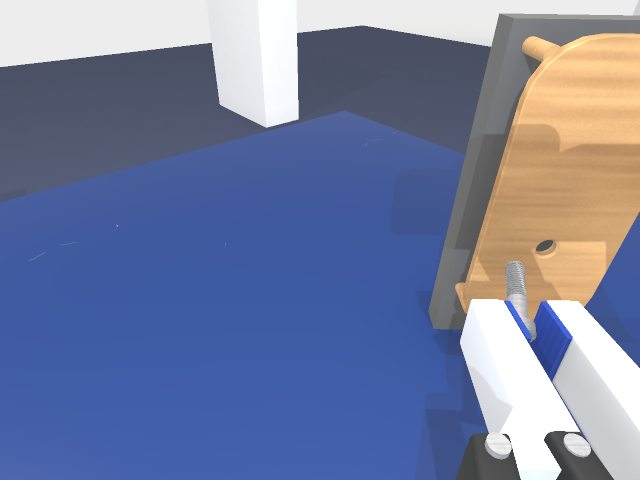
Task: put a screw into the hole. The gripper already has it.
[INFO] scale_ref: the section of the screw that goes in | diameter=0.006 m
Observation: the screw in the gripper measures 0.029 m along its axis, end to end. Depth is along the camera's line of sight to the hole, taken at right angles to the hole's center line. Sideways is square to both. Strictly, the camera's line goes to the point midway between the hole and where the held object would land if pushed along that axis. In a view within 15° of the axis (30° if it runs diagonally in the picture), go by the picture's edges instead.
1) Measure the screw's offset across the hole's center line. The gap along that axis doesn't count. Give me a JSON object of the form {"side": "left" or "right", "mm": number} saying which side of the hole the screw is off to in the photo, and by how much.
{"side": "left", "mm": 11.9}

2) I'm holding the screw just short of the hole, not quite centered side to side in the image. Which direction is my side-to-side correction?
Rightward.

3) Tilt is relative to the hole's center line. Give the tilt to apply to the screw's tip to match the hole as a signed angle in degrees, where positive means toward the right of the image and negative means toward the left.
-18.4°

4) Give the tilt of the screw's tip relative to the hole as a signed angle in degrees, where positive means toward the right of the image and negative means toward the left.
+18.4°
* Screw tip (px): (514, 266)
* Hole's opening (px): (547, 249)
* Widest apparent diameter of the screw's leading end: 18 px
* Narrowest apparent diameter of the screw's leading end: 11 px
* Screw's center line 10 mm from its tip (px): (516, 287)
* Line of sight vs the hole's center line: 45.6°
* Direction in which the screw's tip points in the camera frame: [0.28, -0.68, 0.67]
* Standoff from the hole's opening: 5.8 mm
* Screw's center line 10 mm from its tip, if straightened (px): (526, 285)
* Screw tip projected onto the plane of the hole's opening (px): (508, 255)
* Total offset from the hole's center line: 13.3 mm
